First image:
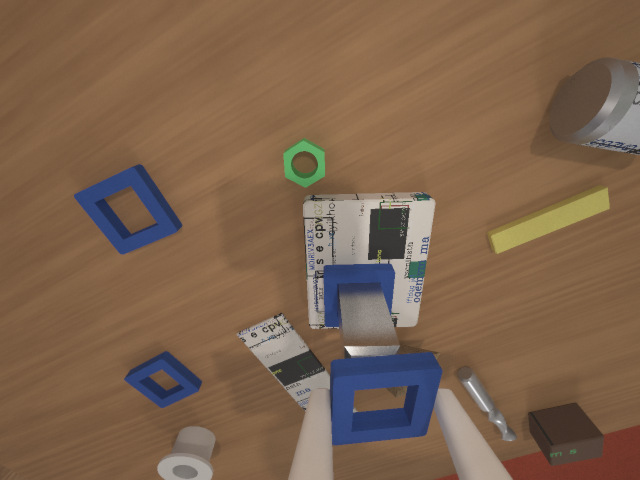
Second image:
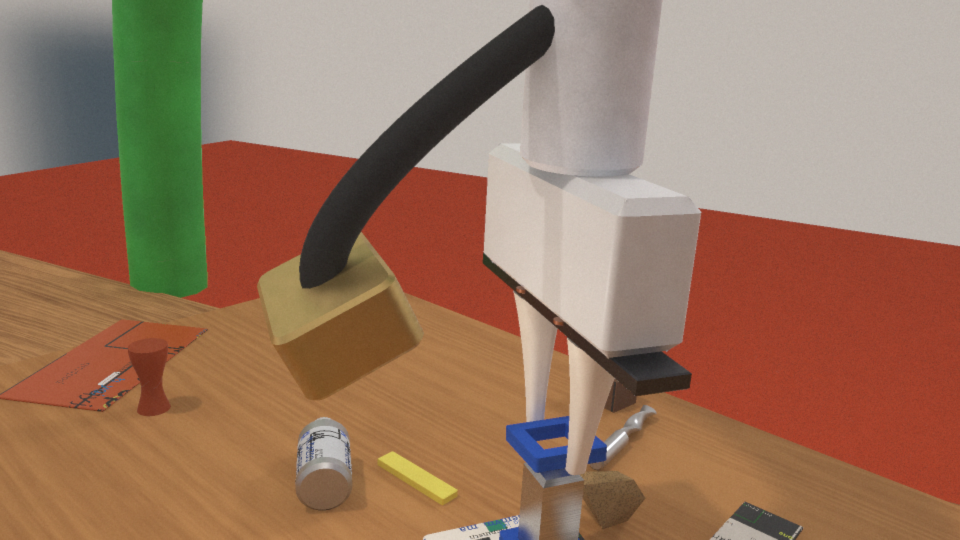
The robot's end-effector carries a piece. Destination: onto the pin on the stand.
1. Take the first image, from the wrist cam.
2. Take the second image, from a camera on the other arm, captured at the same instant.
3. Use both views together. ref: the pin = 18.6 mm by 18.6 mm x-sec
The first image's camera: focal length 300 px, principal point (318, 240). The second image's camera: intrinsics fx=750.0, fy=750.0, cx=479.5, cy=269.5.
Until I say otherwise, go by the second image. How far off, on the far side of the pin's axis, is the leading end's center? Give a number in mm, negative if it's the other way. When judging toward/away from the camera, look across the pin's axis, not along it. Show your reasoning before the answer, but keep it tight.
The second image: leading end at (554, 449), pin at (553, 467)
The first image: leading end at (378, 390), pin at (371, 370)
Let g be the gap along the axis, d the offset away from the second image's camera, and s the offset to the right in the second image
s ≈ -0.4 mm
In the second image it looks 7.0 mm out along the axis: 0.84 g + 0.54 d = 7.0
In the first image it looks 0.8 mm across the axis (right is positive): 0.76 d - 0.65 s = 0.8
Solving: g = 7.9 mm, d = 0.7 mm
Answer: 0.7
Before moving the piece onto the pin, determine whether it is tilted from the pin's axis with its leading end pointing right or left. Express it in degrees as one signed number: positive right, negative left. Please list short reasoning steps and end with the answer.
Leading end at (554, 449)
10 mm back along its center line: (555, 427)
If it were straight, that would be at (556, 428)
The difference has a component of 1.3 px left
At about 2.48 px/mm, that's 1.3 / 2.48 = 0.5 mm
Its rear end leans asin(0.5 / 10) = 3° that way, so its leading end points right
Answer: 3
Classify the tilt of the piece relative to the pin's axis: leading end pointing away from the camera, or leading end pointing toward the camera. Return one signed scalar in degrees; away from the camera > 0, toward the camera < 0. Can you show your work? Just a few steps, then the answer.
If it were straight, the piece would be seen about 59° from end-on
It's seen about 64° from end-on
Its rear end leans 64 - 59 = 5° away from the camera, so its leading end points toward the camera
Answer: -5
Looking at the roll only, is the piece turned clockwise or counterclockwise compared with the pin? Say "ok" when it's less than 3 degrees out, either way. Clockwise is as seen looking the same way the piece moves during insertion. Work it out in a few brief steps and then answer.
Across its leading end, its midline runs from (519, 455) to (588, 444)
Matched to the pin, that would run from (519, 456) to (588, 443)
So it's rolled about 2° clockwise
Answer: ok
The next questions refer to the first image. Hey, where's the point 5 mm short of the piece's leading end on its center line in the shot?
(382, 405)
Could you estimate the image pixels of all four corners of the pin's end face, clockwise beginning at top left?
(351, 355), (395, 354), (391, 384), (350, 385)
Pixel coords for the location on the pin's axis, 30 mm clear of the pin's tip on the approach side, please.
(390, 468)
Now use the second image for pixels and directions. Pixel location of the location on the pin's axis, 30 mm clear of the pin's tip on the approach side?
(560, 402)
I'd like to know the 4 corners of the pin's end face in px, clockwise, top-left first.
(530, 460), (561, 455), (578, 474), (546, 480)
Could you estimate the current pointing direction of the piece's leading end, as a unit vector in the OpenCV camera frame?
[-0.01, 0.97, 0.23]
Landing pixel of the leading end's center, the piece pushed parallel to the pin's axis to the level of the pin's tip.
(553, 466)
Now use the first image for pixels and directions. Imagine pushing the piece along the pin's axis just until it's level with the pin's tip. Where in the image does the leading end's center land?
(374, 370)
